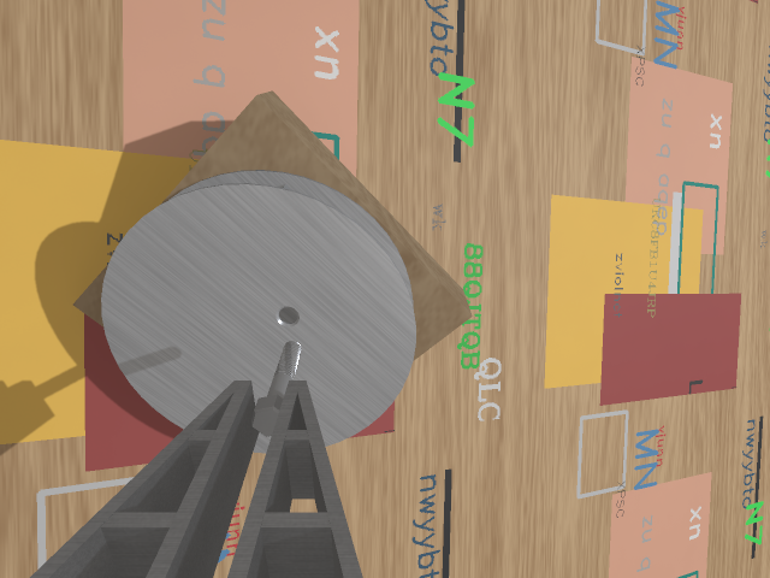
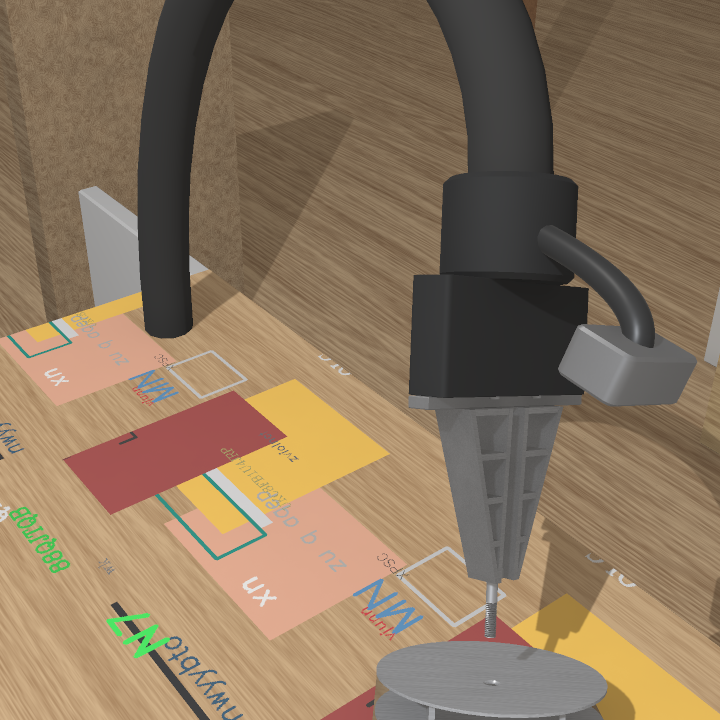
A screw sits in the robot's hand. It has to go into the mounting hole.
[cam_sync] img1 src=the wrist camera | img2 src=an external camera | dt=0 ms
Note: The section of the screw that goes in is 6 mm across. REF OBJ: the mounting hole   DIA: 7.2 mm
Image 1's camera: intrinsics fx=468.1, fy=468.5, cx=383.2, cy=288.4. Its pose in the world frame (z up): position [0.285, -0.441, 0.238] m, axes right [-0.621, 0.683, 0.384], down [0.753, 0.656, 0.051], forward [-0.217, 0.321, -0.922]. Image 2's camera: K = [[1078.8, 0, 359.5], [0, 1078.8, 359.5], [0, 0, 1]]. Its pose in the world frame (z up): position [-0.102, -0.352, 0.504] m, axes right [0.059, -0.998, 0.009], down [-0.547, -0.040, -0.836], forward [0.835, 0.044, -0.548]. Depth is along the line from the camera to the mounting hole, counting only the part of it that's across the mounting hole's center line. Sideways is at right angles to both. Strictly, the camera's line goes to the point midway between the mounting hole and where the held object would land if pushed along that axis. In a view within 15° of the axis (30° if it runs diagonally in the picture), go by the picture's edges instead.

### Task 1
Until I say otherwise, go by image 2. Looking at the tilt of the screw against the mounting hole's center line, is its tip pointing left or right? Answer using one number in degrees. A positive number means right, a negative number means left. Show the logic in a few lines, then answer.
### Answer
Tip at (490, 636)
20 mm back along its center line: (491, 597)
If it were straight, that would be at (491, 597)
The difference has a component of 0.0 px right
At about 1.98 px/mm, that's 0.0 / 1.98 = 0.0 mm
Its back end leans asin(0.0 / 20) = 0° that way
Answer: 0
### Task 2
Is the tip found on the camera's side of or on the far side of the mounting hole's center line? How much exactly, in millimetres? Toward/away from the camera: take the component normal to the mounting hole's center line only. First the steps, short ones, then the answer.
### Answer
Image 2: tip at (490, 636), mounting hole at (491, 682)
Image 1: tip at (293, 347), mounting hole at (287, 316)
Let g be the gap along the axis, d the offset away from image 2's camera, and s the offset to the right in image 2
s ≈ -1.9 mm
In image 2 it looks 22.5 mm out along the axis: 0.95 g + 0.31 d = 22.5
In image 1 it looks 9.0 mm out along the axis: 0.52 g + 0.74 d - 0.42 s = 9.0
Solving: g = 26.0 mm, d = -7.2 mm
Answer: camera's side, 7.2 mm
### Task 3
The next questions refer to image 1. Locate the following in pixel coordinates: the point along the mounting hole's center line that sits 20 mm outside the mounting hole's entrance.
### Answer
(276, 345)
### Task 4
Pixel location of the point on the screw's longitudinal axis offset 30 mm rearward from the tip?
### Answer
(273, 408)
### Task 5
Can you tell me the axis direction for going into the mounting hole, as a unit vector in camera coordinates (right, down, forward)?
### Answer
[0.00, -0.44, 0.90]
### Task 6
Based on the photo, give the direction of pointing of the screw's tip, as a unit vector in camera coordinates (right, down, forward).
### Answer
[0.00, -0.44, 0.90]
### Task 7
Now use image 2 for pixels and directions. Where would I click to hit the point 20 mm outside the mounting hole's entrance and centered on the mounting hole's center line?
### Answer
(493, 644)
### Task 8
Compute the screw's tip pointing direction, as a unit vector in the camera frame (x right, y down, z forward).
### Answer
[-0.04, 1.00, 0.03]
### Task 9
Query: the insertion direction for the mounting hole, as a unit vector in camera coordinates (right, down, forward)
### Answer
[-0.04, 1.00, 0.03]
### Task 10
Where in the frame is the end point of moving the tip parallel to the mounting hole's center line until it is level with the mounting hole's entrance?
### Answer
(487, 687)
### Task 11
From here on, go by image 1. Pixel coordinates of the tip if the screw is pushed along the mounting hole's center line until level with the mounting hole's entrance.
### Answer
(305, 309)
